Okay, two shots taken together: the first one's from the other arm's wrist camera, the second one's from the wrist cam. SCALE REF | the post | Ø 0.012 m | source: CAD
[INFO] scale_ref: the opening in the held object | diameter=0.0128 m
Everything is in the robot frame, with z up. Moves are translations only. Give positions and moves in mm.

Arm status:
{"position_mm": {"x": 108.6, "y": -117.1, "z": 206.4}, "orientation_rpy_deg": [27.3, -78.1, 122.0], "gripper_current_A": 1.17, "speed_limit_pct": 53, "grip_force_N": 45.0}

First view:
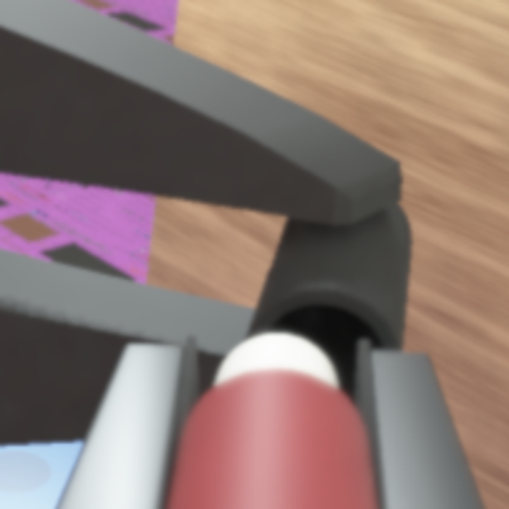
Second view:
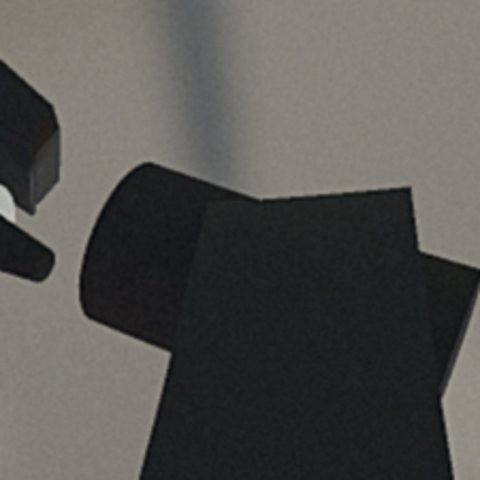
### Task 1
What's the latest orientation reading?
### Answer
[27.3, -78.1, 122.0]
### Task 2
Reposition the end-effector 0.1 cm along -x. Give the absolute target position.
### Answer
{"x": 107.6, "y": -117.1, "z": 206.4}
